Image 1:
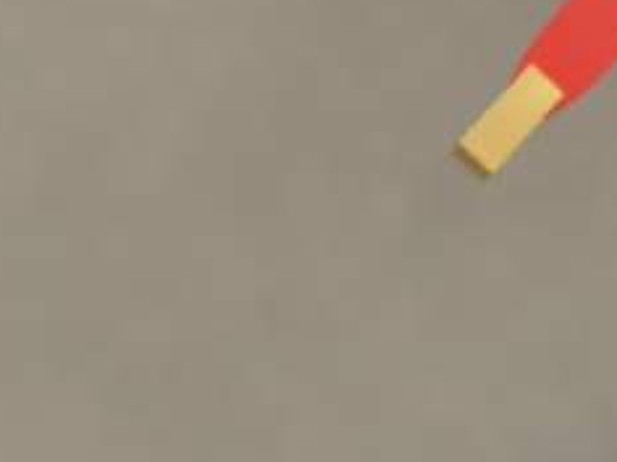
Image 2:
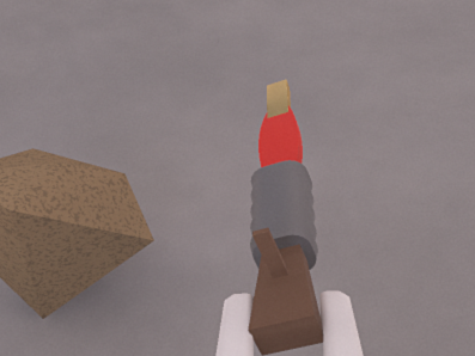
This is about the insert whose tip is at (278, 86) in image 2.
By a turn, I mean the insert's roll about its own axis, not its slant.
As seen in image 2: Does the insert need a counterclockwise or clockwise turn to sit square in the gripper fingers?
Clockwise
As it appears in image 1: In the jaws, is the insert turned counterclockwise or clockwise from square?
Clockwise
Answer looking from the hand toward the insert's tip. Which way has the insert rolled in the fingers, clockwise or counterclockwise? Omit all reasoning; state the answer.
Counterclockwise
